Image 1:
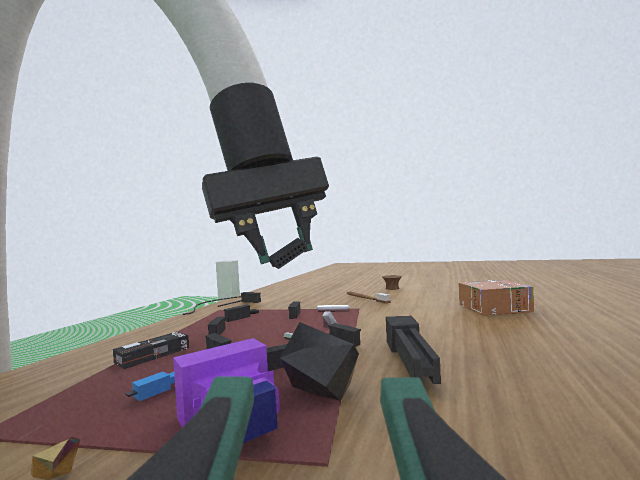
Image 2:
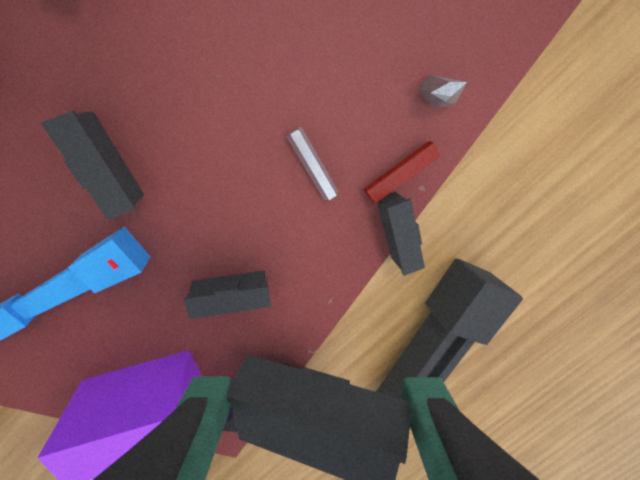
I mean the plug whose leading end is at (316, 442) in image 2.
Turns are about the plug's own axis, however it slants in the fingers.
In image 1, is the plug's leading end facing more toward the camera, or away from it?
Toward
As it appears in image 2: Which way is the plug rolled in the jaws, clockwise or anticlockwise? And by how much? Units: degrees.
19 deg clockwise
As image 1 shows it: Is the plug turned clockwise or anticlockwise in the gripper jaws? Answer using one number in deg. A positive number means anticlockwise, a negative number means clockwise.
19
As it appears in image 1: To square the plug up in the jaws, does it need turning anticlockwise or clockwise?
Clockwise
